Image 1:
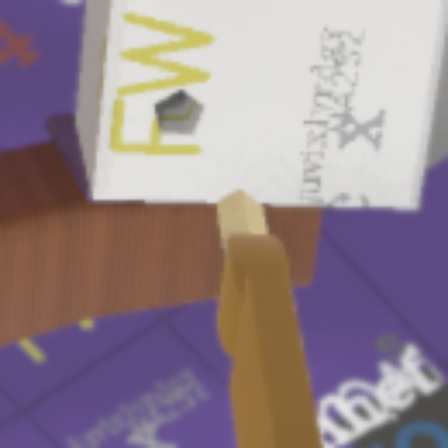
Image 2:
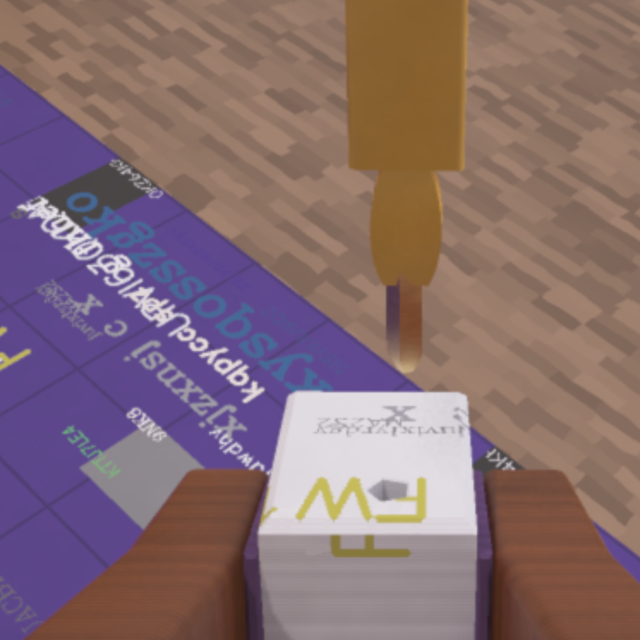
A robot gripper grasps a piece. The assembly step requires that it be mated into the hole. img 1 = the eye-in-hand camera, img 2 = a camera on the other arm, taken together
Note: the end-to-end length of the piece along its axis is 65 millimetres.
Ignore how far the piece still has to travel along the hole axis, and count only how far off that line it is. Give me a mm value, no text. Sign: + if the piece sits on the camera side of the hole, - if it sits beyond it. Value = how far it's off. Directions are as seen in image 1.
-2.7
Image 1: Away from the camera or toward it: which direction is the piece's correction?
Toward the camera.
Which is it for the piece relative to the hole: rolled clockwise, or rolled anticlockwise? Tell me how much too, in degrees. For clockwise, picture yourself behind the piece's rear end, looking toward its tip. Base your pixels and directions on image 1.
clockwise, 1 deg
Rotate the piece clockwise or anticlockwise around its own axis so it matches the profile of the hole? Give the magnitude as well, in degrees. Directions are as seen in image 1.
anticlockwise, 1 deg
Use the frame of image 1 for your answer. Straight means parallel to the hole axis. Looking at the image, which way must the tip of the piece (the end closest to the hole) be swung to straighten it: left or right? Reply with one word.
left
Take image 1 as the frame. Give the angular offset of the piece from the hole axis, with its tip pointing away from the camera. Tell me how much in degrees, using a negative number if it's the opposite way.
1
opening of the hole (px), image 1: (178, 114)
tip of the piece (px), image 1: (236, 199)
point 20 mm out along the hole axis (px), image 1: (215, 229)
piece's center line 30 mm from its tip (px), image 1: (271, 405)
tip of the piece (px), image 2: (406, 368)
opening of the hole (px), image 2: (388, 489)
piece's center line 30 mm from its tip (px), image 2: (406, 61)
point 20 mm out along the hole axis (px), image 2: (387, 301)
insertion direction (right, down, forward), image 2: [-0.01, 0.91, 0.41]
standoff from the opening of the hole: 11.6 mm
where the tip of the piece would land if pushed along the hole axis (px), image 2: (406, 472)
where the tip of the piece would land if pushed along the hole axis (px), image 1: (214, 134)
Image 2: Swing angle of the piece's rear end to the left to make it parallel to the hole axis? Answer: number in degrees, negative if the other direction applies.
0
